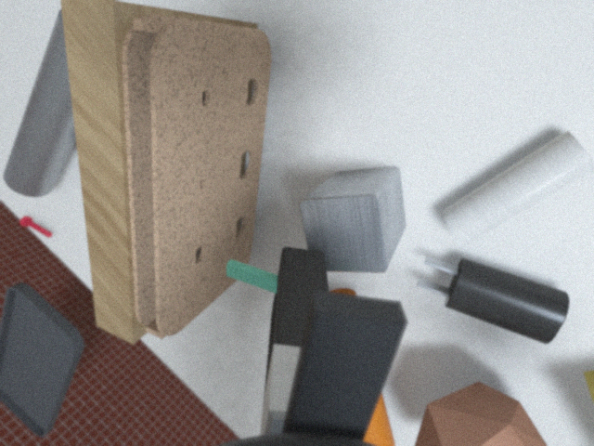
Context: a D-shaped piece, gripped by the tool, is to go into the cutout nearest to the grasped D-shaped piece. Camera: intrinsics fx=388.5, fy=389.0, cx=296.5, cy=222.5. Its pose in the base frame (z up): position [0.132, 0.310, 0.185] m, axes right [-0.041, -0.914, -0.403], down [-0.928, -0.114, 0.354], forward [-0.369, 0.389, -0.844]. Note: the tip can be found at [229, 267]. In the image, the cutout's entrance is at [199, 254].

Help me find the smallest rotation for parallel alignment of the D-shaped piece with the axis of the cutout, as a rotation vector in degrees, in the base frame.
[-1, 0, -2]
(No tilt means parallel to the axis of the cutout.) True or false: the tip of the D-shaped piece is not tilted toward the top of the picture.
True
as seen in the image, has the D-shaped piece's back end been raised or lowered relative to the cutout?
it's been raised.
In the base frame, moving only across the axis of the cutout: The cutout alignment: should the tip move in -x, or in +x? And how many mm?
0.0 mm
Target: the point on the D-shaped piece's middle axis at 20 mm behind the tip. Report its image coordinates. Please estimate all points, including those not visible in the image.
[269, 281]
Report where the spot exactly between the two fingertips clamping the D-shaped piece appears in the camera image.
[297, 284]
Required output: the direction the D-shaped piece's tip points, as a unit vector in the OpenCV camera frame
[-0.91, -0.26, 0.31]
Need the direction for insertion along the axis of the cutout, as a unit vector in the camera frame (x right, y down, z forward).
[-0.90, -0.30, 0.31]
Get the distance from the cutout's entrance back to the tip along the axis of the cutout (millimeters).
16.4 mm
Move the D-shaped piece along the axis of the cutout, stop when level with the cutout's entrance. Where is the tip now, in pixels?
[198, 255]
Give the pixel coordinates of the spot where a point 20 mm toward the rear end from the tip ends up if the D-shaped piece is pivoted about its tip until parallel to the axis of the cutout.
[269, 283]
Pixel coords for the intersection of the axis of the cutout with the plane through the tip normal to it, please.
[230, 266]
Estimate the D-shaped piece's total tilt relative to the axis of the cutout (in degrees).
2 degrees
